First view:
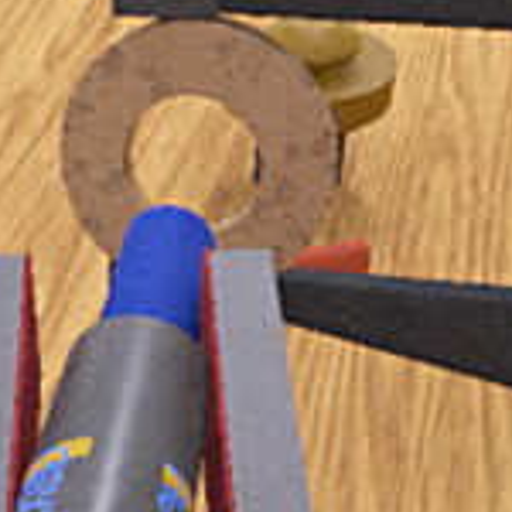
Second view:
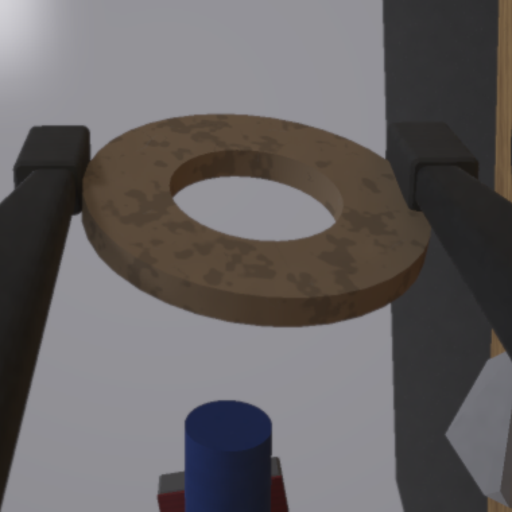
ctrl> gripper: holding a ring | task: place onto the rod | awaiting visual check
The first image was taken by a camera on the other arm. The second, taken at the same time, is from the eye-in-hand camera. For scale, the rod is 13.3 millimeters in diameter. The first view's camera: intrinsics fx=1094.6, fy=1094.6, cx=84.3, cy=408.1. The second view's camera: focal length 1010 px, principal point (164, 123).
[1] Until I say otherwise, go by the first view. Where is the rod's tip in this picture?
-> (169, 246)

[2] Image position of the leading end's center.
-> (190, 167)

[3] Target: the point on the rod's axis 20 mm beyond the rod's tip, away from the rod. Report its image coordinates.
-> (184, 185)

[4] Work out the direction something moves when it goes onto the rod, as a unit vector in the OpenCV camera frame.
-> [-0.18, 0.60, -0.78]

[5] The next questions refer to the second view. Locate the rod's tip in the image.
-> (228, 424)

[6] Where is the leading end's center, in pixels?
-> (252, 220)

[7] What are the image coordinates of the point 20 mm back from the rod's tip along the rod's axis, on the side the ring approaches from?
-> (229, 305)

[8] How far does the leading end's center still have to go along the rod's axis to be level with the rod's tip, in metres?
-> 0.033 m

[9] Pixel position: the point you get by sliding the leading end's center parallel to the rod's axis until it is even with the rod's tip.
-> (249, 424)

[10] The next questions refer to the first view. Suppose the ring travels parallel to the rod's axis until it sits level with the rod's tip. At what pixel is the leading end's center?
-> (167, 265)

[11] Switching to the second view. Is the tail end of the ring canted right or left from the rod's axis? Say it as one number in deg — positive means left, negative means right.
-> -6

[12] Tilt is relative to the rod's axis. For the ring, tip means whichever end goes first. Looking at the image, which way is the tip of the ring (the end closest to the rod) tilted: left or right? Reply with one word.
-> left

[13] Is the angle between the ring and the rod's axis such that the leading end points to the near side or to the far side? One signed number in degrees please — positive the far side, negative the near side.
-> +9

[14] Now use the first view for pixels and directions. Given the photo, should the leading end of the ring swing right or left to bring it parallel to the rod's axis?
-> Right

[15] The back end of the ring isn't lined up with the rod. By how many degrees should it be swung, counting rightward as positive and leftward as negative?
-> -10°
